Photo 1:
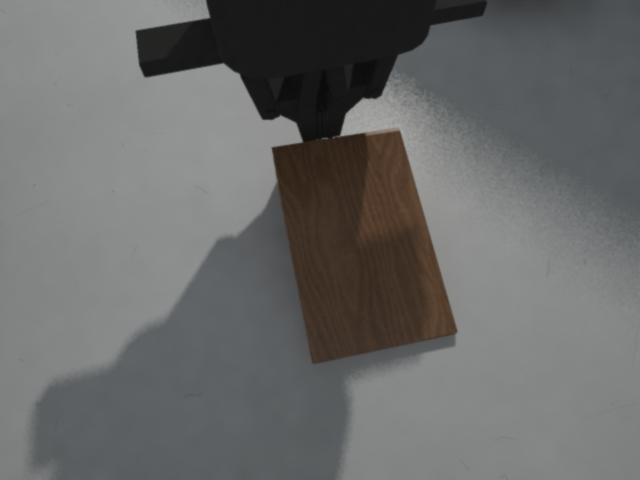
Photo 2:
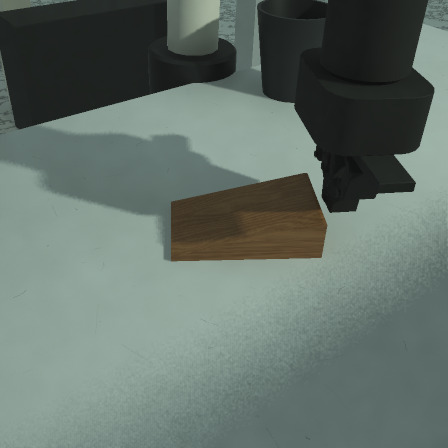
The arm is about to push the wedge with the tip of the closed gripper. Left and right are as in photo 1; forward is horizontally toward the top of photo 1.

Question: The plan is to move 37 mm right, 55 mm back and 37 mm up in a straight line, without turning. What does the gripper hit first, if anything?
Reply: The wedge
